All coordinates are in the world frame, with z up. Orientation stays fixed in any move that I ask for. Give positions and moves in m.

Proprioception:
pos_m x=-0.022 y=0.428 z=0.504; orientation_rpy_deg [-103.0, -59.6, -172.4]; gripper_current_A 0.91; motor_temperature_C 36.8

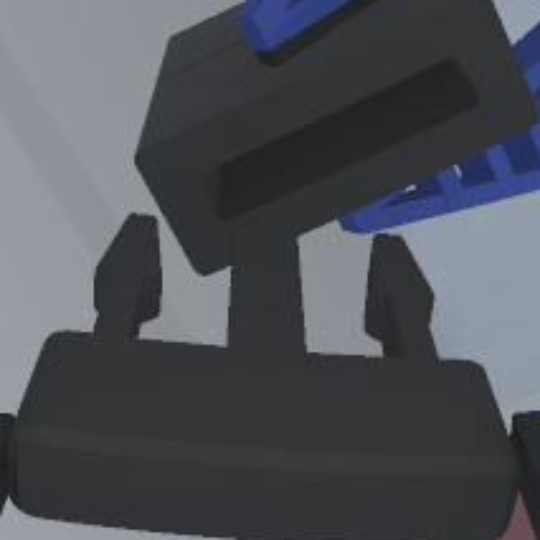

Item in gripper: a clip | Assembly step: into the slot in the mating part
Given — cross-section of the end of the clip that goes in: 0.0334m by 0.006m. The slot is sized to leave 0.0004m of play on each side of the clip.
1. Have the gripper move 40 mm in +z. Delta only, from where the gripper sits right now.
x=0.000 y=0.000 z=0.040
